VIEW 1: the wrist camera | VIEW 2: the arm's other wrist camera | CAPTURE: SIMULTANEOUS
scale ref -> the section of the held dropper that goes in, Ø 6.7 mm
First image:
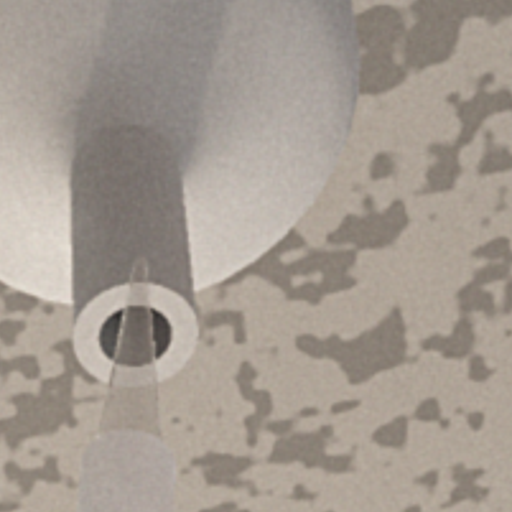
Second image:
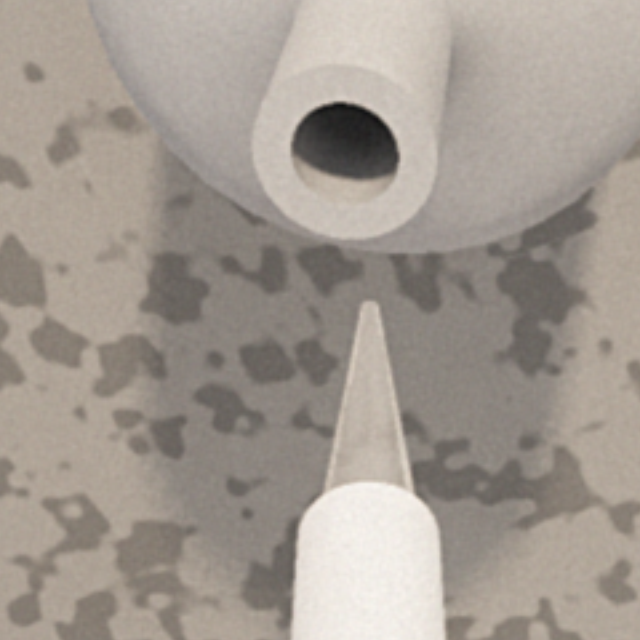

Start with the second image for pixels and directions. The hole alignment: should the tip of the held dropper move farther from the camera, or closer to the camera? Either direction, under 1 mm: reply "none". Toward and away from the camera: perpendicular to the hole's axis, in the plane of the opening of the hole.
Closer
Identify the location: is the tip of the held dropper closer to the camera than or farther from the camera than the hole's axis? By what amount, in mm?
Farther, 11.0 mm
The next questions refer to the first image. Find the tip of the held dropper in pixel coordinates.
(140, 263)
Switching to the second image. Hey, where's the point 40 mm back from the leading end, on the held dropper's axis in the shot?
(368, 596)
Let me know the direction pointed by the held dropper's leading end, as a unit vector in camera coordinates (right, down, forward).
[-0.14, -0.56, 0.82]
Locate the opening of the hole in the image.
(345, 154)
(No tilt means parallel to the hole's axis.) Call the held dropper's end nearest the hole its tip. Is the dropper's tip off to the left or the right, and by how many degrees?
The left, 4.3°
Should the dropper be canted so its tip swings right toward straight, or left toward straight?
Right
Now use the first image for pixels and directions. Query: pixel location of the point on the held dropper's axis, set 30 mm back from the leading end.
(129, 440)
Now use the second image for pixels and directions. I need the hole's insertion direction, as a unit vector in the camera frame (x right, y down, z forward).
[-0.06, -0.56, 0.83]
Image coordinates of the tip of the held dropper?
(369, 308)
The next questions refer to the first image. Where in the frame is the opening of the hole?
(135, 336)
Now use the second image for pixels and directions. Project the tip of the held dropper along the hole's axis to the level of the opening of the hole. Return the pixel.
(372, 291)
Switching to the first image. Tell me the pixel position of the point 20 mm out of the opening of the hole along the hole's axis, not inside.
(142, 449)
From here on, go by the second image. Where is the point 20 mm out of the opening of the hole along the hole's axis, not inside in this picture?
(318, 261)
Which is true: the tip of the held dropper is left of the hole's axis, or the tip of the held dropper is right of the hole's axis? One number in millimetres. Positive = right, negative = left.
4.3
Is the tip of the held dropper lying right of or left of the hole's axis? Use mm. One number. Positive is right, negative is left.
4.3
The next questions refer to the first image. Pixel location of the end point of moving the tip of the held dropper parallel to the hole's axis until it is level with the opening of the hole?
(139, 246)
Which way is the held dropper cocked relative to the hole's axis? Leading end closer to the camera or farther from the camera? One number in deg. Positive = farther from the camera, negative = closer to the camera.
0.9
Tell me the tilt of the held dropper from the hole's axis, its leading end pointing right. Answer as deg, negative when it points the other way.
4.3
